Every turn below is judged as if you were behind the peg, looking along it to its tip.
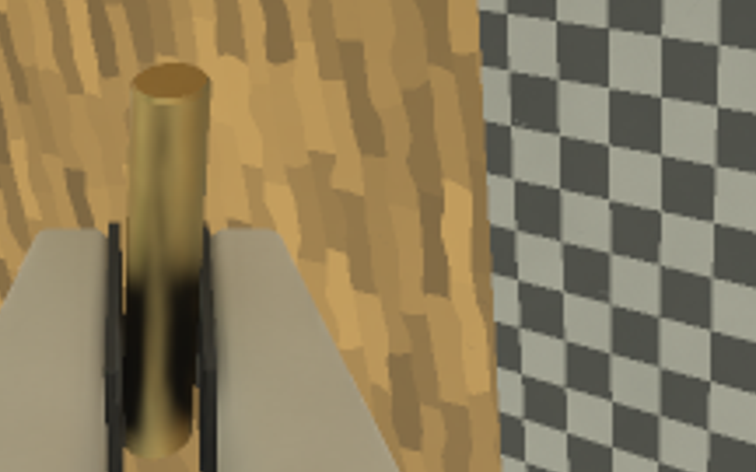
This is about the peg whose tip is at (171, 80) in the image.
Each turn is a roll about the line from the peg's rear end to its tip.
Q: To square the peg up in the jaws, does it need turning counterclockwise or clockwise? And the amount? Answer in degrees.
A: clockwise, 20.7°
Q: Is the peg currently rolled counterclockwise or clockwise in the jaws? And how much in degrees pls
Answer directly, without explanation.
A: counterclockwise, 20.7°
